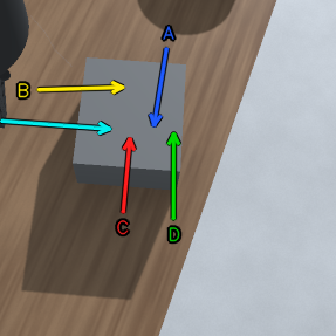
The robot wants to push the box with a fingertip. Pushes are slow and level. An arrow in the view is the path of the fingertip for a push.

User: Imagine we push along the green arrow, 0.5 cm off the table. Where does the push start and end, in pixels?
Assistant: From (173, 218) to (173, 134)

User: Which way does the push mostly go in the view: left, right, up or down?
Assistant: up

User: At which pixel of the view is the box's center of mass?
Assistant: (131, 124)

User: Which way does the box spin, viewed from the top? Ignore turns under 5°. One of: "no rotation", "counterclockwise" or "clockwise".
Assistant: counterclockwise
